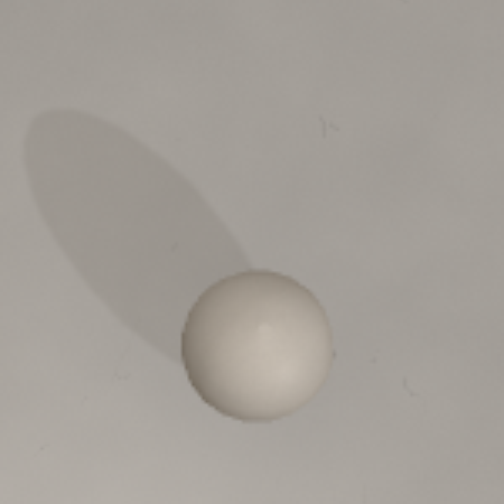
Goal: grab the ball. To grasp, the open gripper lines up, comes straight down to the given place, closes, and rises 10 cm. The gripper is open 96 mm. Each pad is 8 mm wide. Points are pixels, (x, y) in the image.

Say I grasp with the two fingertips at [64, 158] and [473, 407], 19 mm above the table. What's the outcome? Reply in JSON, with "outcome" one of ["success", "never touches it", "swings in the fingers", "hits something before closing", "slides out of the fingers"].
{"outcome": "slides out of the fingers"}
